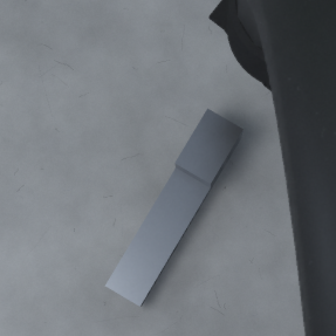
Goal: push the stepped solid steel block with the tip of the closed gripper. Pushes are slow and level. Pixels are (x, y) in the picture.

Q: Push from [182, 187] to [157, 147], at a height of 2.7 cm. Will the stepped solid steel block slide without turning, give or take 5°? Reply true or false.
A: true
